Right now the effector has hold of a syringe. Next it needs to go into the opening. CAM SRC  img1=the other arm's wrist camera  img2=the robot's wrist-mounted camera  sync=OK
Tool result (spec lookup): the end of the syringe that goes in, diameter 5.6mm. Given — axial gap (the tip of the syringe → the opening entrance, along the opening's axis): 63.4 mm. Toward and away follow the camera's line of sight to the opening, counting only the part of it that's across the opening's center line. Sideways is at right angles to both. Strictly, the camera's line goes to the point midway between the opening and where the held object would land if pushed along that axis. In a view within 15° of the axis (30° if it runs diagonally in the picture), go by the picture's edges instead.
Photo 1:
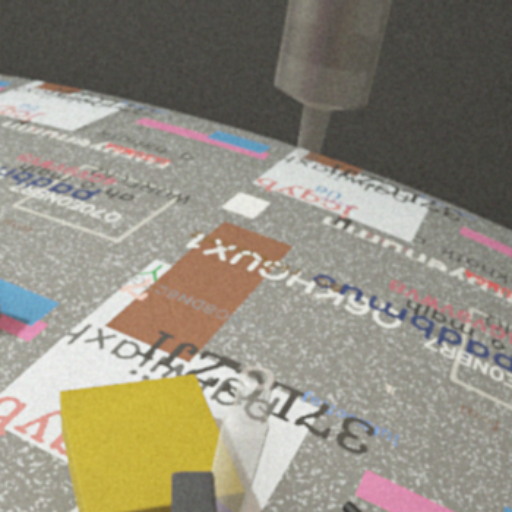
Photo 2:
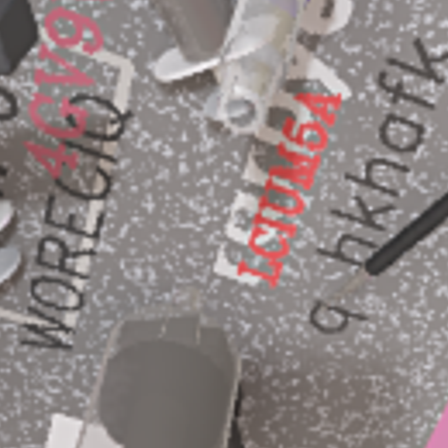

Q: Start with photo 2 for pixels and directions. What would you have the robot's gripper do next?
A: Move the syringe 0.7 mm to the far side. Then push it straight in.
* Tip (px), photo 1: (306, 158)
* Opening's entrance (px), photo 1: (258, 376)
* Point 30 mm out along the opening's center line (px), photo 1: (280, 285)
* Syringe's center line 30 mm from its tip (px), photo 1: (335, 25)
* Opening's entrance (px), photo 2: (241, 112)
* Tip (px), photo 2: (189, 298)
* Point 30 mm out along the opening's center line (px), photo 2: (218, 192)
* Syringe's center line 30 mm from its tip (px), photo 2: (159, 422)
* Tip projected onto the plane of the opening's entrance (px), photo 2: (243, 109)
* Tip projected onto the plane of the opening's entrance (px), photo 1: (256, 375)
